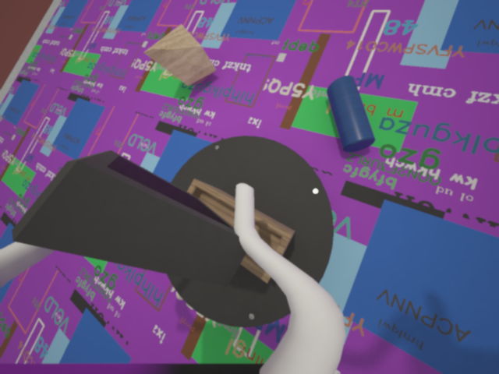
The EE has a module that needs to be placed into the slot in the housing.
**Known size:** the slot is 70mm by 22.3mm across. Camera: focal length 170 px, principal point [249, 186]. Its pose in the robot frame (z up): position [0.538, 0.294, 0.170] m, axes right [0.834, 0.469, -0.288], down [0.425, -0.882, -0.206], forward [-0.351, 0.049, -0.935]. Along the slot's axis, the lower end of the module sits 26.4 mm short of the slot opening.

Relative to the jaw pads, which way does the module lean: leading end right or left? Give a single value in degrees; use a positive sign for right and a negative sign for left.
41
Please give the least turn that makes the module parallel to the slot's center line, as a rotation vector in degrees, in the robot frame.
[6, 34, 0]
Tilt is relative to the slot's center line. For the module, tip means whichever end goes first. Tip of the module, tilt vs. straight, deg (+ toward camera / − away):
27°
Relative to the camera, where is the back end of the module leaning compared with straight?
Away from the camera
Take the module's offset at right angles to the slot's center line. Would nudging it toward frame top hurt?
No
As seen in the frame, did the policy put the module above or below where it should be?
Below
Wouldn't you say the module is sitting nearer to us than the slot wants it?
Yes
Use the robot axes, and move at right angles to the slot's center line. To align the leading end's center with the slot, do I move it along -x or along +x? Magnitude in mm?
3.5 mm -x
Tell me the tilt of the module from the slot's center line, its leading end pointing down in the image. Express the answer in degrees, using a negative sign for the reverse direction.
21
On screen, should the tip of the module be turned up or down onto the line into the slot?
up
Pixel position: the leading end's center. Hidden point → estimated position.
[209, 228]
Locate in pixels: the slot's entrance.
[225, 224]
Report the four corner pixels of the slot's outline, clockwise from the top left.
[195, 186], [281, 236], [264, 271], [180, 213]
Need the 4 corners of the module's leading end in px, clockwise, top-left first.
[197, 200], [251, 245], [229, 282], [185, 219]
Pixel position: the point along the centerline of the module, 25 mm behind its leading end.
[162, 207]
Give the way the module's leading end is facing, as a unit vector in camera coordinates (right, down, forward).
[0.65, 0.49, 0.57]
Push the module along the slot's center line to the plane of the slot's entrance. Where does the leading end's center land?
[229, 227]
